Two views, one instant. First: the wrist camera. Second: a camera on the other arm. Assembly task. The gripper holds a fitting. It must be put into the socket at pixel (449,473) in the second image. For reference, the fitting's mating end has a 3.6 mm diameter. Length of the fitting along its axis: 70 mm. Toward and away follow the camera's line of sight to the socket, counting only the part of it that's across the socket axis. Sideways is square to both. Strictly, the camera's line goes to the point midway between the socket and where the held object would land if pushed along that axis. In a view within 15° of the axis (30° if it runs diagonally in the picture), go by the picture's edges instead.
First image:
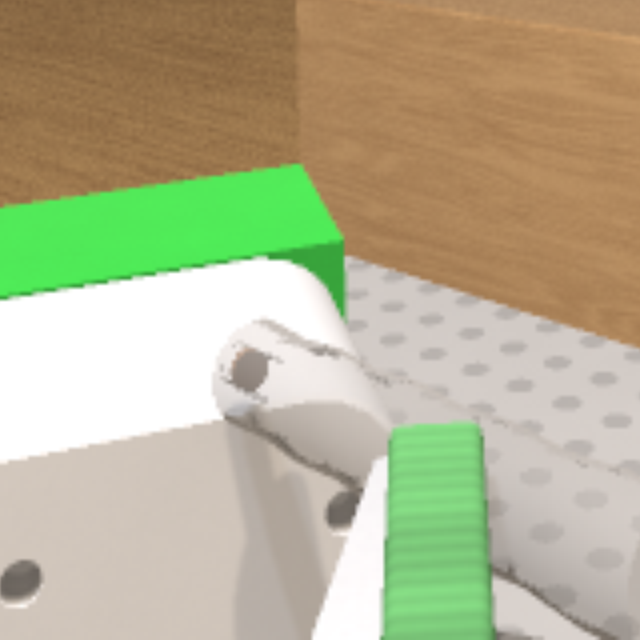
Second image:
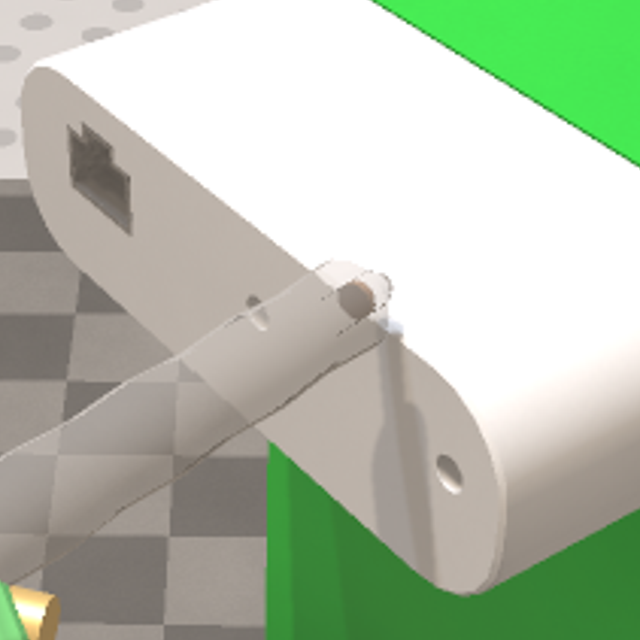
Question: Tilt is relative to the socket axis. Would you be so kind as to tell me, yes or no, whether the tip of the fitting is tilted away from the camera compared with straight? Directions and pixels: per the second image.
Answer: Yes
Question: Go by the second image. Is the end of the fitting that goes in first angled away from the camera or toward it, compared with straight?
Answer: away
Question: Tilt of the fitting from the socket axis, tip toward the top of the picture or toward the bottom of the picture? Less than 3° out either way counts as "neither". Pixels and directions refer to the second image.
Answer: up
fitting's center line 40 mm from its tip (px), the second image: [106, 458]
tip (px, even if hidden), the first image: [233, 361]
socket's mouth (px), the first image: [344, 512]
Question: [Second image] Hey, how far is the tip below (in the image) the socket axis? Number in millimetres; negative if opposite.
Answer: -19
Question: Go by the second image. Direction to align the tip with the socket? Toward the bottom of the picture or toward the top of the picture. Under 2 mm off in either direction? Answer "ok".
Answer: down
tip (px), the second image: [380, 284]
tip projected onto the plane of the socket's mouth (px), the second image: [385, 282]
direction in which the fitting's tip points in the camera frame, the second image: [0.62, -0.38, 0.68]
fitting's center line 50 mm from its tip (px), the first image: [504, 497]
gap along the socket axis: 1 mm
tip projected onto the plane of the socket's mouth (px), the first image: [232, 359]
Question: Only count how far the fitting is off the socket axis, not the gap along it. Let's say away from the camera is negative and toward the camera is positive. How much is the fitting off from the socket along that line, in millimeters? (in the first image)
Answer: +19 mm
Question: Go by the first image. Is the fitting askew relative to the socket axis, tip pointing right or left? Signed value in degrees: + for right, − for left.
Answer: -18
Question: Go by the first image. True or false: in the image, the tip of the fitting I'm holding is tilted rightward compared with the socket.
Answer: False
